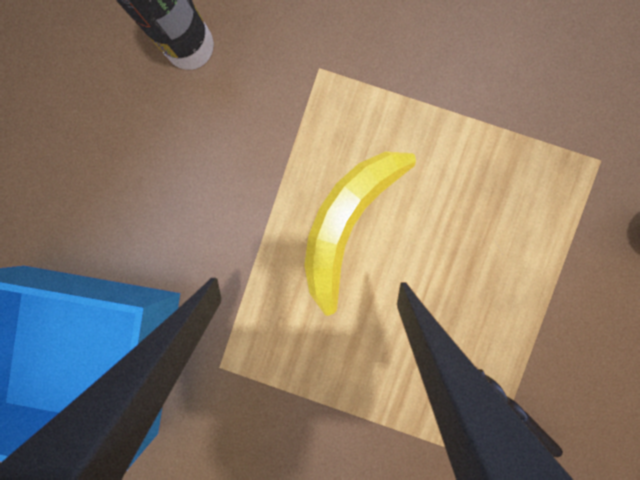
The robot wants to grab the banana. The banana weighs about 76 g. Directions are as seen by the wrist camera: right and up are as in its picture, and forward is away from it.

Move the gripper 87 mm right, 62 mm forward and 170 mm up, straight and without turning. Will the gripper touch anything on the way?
No.
